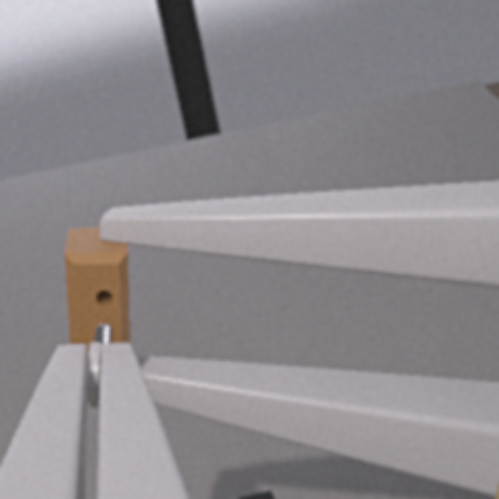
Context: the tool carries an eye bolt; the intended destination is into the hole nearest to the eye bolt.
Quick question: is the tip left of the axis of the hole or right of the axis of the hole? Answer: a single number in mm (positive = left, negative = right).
-0.3
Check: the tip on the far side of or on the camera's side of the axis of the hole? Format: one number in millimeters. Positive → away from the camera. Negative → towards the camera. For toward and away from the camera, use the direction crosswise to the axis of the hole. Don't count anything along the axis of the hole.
4.1
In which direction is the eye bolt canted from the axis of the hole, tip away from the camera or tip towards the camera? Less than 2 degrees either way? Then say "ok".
Towards
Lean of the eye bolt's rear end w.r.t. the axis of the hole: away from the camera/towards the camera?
Away
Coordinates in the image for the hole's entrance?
(104, 298)
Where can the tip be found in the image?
(104, 331)
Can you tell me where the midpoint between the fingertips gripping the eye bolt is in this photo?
(95, 357)
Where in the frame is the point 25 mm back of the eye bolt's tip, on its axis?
(94, 390)
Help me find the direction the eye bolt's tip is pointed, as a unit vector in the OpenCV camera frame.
[0.05, -0.50, 0.87]
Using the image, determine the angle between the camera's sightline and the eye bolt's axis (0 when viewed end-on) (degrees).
30 degrees
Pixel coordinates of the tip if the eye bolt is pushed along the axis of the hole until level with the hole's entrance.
(104, 313)
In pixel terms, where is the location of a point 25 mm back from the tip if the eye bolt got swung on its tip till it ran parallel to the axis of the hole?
(101, 381)
